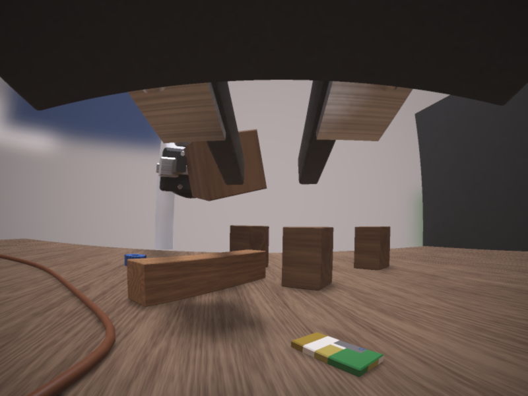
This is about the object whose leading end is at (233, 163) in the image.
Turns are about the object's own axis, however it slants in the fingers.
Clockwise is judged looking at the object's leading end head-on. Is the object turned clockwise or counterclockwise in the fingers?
counterclockwise

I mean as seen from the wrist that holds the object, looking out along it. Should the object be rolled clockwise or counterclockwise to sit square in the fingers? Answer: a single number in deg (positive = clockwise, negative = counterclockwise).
-15

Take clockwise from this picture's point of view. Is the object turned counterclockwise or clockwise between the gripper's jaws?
counterclockwise
